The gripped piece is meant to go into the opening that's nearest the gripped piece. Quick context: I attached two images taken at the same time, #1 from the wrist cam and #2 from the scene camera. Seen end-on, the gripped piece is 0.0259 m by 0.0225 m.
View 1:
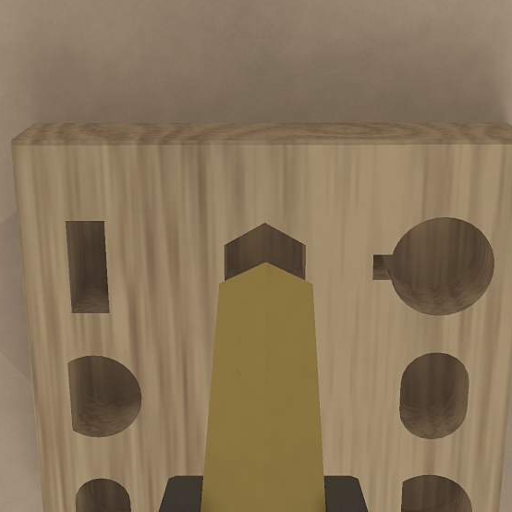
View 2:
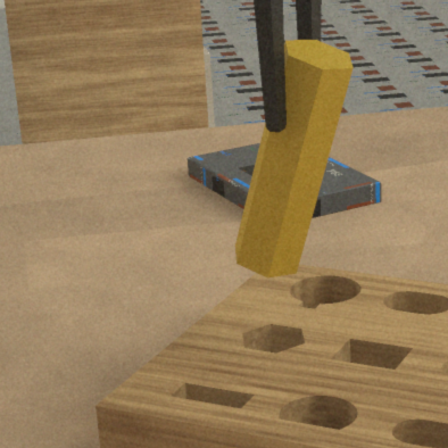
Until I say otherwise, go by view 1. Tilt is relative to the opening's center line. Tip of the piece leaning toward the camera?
Yes
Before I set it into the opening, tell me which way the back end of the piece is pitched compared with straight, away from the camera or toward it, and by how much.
Away from the camera by 18°
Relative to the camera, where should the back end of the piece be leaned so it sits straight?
Toward the camera
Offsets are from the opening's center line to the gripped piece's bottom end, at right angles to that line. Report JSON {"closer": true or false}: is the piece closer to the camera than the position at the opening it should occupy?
{"closer": true}
